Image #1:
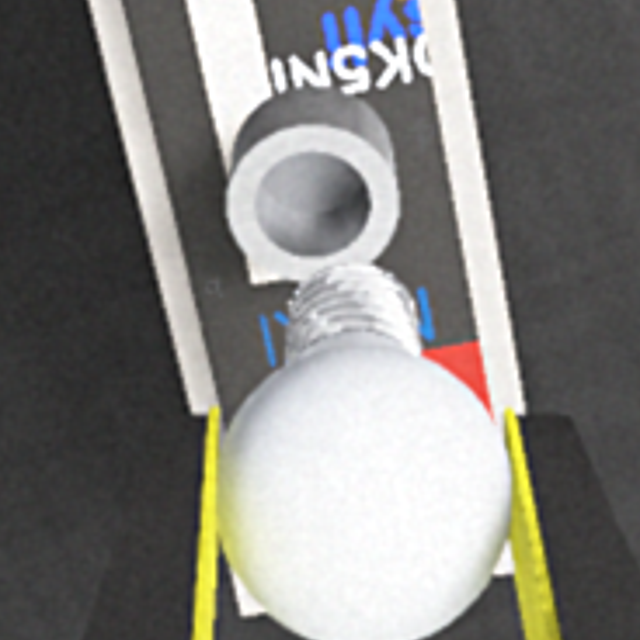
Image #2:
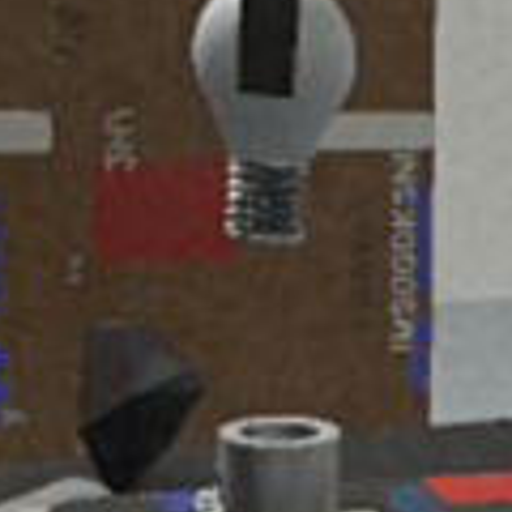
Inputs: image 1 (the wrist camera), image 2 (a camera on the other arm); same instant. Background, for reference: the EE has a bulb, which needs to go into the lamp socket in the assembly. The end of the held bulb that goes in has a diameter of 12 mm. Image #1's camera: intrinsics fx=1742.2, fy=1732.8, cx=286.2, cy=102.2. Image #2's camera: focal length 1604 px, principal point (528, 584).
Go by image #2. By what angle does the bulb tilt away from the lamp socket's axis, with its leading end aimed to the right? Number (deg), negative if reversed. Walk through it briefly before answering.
Leading end at (264, 237)
20 mm back along its center line: (272, 99)
If it were straight, that would be at (261, 99)
The difference has a component of 10.9 px to the right
At about 6.88 px/mm, that's 10.9 / 6.88 = 1.6 mm
Its tail end leans asin(1.6 / 20) = 5° that way, so its leading end points to the left
Answer: -5
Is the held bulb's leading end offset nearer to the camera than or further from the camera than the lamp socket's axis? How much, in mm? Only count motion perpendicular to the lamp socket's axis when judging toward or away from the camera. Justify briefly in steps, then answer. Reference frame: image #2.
Image #2: leading end at (264, 237), lamp socket at (279, 431)
Image #1: leading end at (351, 315), lamp socket at (312, 205)
Let g be the gap along the axis, d the offset away from image #2's camera, and s the offset to the right in image #2
s ≈ -1.7 mm
In image #2 it looks 29.2 mm out along the axis: 0.97 g + 0.24 d = 29.2
In image #1 it looks 3.3 mm across the axis (right is positive): 1.0 d = 3.3
Solving: g = 29.3 mm, d = 3.3 mm
Answer: Further, 3.3 mm
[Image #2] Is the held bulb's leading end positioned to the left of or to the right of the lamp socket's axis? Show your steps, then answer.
Leading end at (264, 237), lamp socket at (279, 431)
Gap along the axis ≈ 29.3 mm
Pushed straight in, it lands at (268, 426)
Its miss has a component of 11.1 px to the left
Scale that way ≈ 6.47 px/mm
Offset = 11.1 / 6.47 = 1.7 mm
Answer: Left
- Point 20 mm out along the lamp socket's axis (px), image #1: (314, 288)
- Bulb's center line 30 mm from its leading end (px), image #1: (364, 526)
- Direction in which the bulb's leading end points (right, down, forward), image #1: [0.00, -0.42, 0.91]
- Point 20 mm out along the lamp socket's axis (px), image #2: (277, 302)
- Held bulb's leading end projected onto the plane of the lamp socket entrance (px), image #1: (343, 189)
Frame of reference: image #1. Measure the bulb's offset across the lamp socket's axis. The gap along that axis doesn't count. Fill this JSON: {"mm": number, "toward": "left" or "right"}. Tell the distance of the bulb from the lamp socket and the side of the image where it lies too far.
{"mm": 3.3, "toward": "right"}
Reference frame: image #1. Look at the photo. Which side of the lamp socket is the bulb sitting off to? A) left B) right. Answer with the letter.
B
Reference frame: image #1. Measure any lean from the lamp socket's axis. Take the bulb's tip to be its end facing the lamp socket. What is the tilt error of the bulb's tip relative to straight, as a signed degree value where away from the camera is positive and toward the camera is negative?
-5°
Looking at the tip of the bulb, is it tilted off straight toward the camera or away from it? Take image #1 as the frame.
Toward
